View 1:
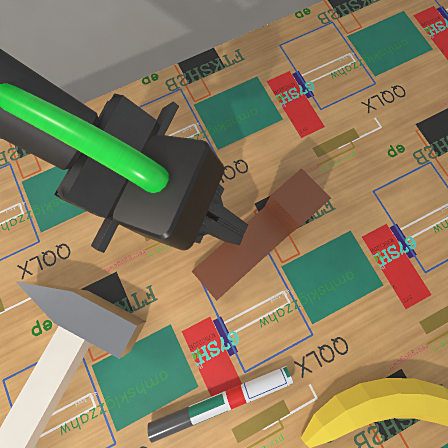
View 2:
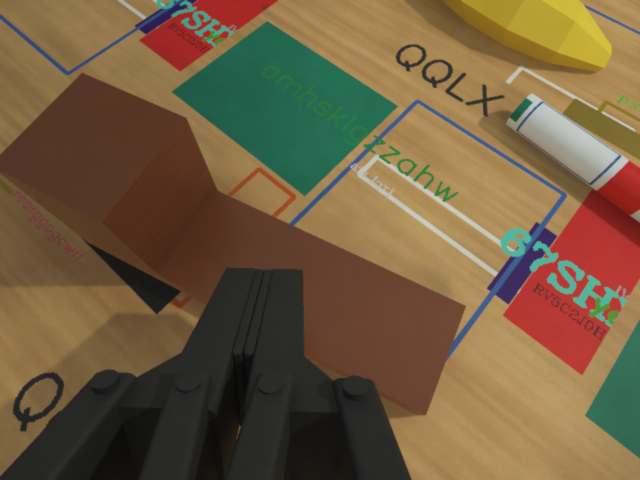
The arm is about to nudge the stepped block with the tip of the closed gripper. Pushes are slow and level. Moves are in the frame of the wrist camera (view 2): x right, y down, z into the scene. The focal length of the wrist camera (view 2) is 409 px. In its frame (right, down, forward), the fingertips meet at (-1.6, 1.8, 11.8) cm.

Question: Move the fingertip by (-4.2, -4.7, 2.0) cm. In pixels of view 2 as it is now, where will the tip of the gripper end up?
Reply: (150, 156)

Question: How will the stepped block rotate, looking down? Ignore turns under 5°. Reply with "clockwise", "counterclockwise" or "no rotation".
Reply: no rotation
